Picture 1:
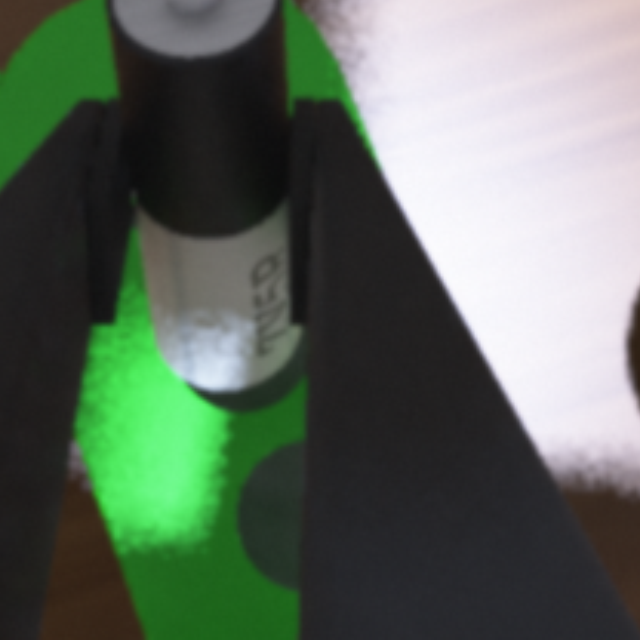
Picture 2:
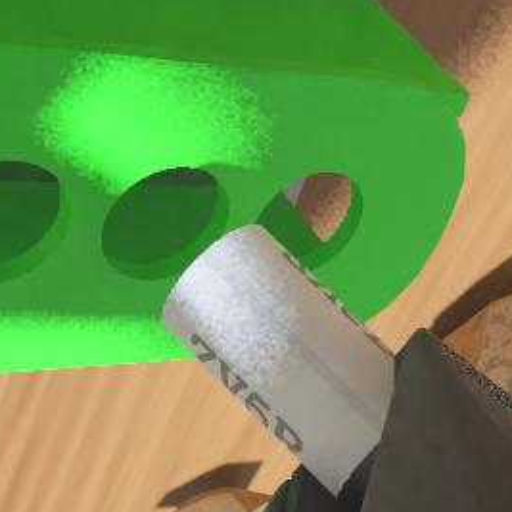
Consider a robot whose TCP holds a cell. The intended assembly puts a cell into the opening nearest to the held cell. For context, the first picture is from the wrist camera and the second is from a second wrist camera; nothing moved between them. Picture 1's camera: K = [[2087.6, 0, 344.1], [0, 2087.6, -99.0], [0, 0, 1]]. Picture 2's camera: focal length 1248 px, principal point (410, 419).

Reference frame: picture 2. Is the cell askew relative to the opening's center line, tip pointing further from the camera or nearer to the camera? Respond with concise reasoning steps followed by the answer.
If it were straight, the cell would be seen about 48° from end-on
It's seen about 70° from end-on
Its tail end leans 70 - 48 = 22° further from the camera, so its tip points nearer to the camera
Final answer: nearer
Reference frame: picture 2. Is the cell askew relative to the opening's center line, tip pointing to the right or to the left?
left
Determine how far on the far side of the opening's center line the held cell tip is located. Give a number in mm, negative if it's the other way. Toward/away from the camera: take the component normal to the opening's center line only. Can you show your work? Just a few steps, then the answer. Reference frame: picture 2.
Tip at (212, 275), opening at (166, 225)
Gap along the axis ≈ 9.9 mm
Pushed straight in, it lands at (171, 218)
Its miss has a component of 3.1 px nearer to the camera
Scale that way ≈ 6.83 px/mm
Offset = 3.1 / 6.83 = 0.5 mm
Final answer: -0.5
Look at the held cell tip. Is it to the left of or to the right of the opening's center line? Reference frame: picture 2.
right
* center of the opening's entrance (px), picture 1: (242, 338)
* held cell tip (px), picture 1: (227, 326)
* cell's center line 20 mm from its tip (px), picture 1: (215, 208)
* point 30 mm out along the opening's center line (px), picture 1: (225, 294)
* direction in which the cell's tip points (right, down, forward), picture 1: [0.01, 0.68, 0.73]
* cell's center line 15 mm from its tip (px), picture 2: (314, 374)
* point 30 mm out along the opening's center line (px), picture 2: (299, 414)
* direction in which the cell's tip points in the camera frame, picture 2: [-0.71, -0.69, 0.16]
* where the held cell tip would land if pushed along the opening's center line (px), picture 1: (232, 339)
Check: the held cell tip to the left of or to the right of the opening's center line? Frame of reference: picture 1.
left
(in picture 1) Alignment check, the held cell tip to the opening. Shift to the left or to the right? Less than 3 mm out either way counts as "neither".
neither
